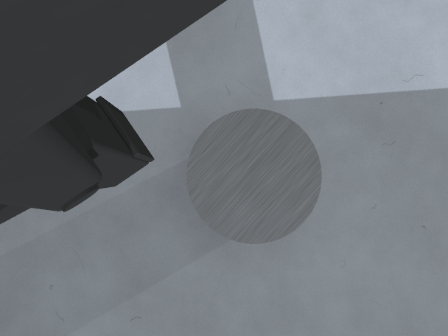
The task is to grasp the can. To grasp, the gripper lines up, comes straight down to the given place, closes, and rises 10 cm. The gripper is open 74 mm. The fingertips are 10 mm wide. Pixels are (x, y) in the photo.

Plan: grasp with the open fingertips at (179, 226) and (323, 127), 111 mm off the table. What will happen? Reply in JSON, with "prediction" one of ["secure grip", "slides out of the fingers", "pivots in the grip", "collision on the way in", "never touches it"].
{"prediction": "secure grip"}
